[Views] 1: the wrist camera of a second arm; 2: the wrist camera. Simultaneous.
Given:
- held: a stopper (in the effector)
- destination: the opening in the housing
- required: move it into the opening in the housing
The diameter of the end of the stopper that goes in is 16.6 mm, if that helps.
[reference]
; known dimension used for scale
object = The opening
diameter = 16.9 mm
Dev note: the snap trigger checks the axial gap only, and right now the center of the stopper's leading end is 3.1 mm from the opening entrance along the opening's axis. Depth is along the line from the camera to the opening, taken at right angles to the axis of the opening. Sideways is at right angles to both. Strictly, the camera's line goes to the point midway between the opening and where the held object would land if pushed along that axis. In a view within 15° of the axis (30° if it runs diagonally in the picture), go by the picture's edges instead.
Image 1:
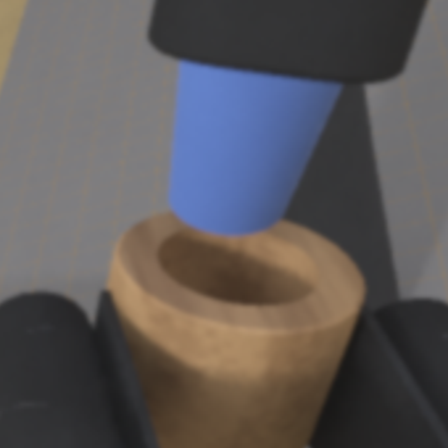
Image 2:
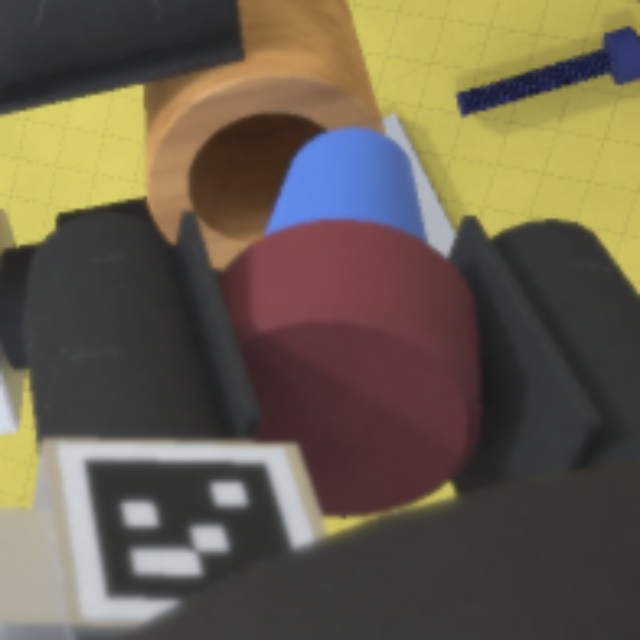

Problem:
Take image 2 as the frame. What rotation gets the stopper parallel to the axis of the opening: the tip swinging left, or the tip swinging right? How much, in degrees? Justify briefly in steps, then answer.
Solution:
Tip at (349, 180)
30 mm back along its center line: (335, 342)
If it were straight, that would be at (390, 353)
The difference has a component of 53.0 px left
At about 11.95 px/mm, that's 53.0 / 11.95 = 4.4 mm
Its back end leans asin(4.4 / 30) = 8° that way, so its tip points right
=> Left, 8°

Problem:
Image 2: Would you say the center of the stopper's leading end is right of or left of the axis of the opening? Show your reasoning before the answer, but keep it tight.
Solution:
Tip at (349, 180), opening at (265, 180)
Gap along the axis ≈ 3.1 mm
Pushed straight in, it lands at (346, 165)
Its miss has a component of 81.9 px right
Scale that way ≈ 9.75 px/mm
Offset = 81.9 / 9.75 = 8.4 mm
=> Right

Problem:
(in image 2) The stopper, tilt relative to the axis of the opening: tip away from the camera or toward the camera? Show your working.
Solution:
If it were straight, the stopper would be seen about 32° from end-on
It's seen about 29° from end-on
Its back end leans 32 - 29 = 3° toward the camera, so its tip points away from the camera
=> Away
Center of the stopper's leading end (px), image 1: (225, 201)
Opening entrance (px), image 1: (237, 263)
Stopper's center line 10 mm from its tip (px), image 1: (246, 123)
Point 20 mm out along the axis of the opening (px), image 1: (288, 85)
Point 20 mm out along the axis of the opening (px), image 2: (280, 284)
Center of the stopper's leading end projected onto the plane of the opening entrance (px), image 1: (219, 225)
